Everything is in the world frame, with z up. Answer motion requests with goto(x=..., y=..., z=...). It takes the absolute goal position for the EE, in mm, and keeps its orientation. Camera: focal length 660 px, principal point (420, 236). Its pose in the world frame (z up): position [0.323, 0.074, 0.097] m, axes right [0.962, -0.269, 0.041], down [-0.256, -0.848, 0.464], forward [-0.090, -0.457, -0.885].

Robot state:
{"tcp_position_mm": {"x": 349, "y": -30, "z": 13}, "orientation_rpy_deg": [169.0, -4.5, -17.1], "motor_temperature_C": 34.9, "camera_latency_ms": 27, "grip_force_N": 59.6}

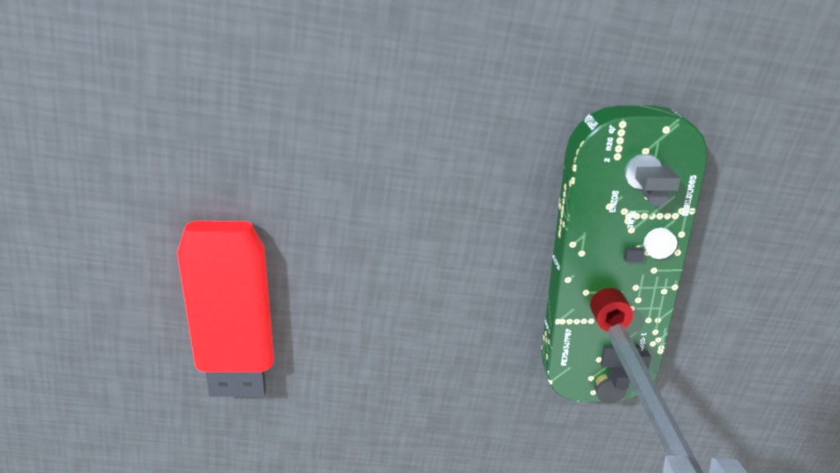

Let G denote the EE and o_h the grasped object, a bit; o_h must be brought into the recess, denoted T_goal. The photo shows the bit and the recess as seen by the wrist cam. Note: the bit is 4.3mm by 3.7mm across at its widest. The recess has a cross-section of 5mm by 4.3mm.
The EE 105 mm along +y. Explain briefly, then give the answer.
Now at {"x": 349, "y": -30, "z": 13}
Move by {"x": 0, "y": 105, "z": 0}
x: 349 + 0 = 349
y: -30 + 105 = 75
z: 13 + 0 = 13
So: goto(x=349, y=75, z=13)
